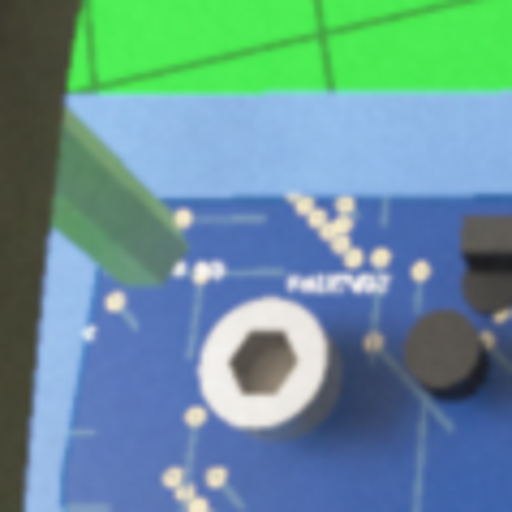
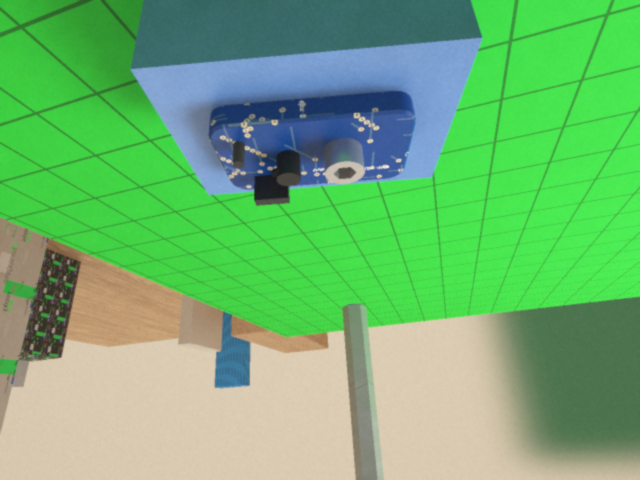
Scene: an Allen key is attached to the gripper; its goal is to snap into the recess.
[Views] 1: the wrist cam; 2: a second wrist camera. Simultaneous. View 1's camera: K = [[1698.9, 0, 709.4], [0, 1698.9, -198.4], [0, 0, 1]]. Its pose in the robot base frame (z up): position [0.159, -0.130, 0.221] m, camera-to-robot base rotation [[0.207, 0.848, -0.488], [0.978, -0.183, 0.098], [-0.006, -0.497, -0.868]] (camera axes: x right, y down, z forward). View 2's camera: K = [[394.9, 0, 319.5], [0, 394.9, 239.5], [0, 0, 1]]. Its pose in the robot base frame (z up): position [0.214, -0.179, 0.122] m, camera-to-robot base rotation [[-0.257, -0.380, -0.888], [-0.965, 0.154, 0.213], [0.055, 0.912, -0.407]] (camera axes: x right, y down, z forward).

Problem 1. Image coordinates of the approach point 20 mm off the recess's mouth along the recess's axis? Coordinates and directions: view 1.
[206, 310]
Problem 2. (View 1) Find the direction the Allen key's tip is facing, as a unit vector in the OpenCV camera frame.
[0.01, 0.50, 0.87]
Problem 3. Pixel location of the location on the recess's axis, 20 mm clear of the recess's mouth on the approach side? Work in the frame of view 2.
[350, 236]
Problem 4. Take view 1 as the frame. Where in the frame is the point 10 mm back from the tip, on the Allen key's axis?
[107, 211]
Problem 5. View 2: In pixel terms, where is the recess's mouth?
[344, 173]
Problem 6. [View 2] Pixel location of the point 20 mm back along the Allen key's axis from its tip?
[361, 391]
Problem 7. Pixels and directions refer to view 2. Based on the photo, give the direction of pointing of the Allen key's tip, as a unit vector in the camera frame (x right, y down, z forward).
[-0.06, -0.91, 0.41]
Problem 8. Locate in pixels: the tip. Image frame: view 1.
[150, 250]
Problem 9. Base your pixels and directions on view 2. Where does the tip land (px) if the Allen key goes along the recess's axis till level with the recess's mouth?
[341, 173]
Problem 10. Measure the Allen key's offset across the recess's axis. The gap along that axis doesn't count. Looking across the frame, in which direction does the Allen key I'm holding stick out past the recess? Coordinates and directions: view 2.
To the left.
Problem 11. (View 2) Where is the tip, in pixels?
[353, 305]
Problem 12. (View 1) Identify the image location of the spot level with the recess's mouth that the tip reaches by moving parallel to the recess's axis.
[273, 363]
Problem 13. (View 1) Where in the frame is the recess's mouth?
[263, 362]
